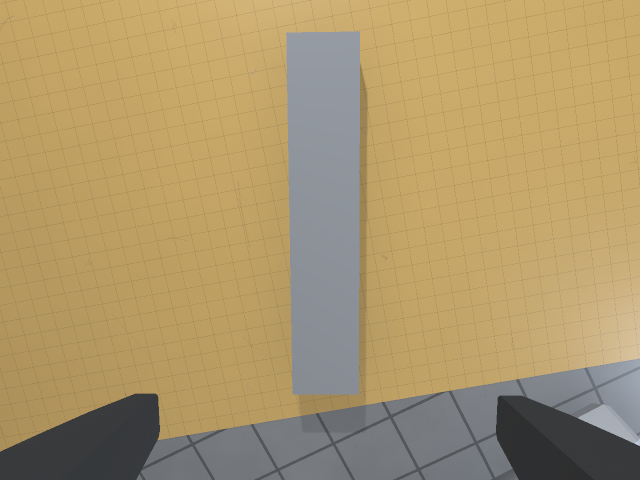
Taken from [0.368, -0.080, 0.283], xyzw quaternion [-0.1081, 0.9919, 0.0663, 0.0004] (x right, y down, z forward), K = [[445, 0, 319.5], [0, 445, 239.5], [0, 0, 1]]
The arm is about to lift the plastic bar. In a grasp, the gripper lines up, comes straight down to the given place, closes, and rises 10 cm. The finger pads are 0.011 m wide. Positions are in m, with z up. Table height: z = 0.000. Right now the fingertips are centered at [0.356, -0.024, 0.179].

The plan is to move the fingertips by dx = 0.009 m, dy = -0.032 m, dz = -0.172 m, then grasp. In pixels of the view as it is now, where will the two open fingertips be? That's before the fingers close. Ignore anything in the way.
[256, 219] and [391, 219]

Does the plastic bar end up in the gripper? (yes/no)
yes
